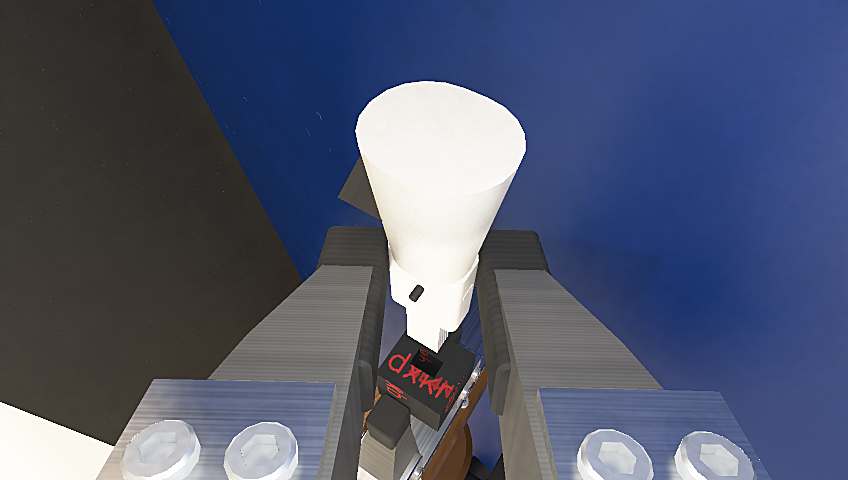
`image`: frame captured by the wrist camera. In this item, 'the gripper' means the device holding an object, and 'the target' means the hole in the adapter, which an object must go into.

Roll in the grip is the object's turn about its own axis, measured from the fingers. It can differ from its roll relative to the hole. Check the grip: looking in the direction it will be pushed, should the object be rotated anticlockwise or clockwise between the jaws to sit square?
It should be rotated anticlockwise between the jaws.

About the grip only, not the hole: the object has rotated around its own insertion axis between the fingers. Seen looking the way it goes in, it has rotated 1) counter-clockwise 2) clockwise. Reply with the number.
2

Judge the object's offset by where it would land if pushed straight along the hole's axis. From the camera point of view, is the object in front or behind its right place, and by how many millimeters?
In front, 4.7 mm

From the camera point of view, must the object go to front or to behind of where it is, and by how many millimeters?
To behind, 4.7 mm
